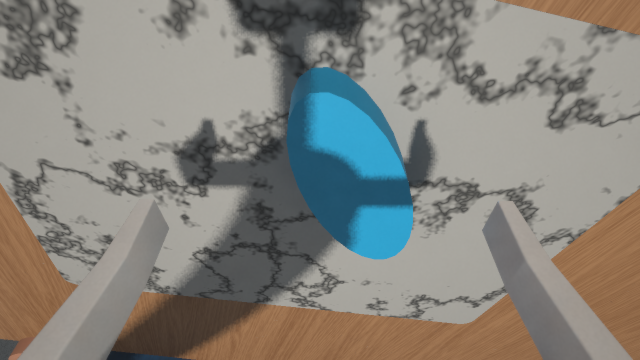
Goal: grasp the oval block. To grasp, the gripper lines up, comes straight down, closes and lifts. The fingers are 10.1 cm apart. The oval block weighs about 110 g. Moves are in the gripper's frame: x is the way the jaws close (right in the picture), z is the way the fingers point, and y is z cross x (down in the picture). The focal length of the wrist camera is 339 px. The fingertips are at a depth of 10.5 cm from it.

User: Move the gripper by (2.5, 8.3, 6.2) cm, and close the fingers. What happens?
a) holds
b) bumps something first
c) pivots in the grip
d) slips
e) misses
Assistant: a

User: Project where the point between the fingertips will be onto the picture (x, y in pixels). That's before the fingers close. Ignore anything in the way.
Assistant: (365, 223)

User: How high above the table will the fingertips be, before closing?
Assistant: 1.6 cm

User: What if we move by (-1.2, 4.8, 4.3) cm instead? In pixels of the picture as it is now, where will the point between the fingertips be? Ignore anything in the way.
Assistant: (300, 209)

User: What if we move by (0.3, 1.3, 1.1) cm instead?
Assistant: (331, 214)

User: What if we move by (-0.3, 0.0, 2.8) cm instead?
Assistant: (317, 155)

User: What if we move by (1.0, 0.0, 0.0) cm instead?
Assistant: (358, 215)

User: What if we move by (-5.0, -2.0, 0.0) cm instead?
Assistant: (138, 166)

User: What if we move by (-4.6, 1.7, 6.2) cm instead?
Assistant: (228, 136)

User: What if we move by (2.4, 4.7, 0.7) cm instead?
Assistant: (380, 274)

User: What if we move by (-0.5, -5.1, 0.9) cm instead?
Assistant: (304, 39)
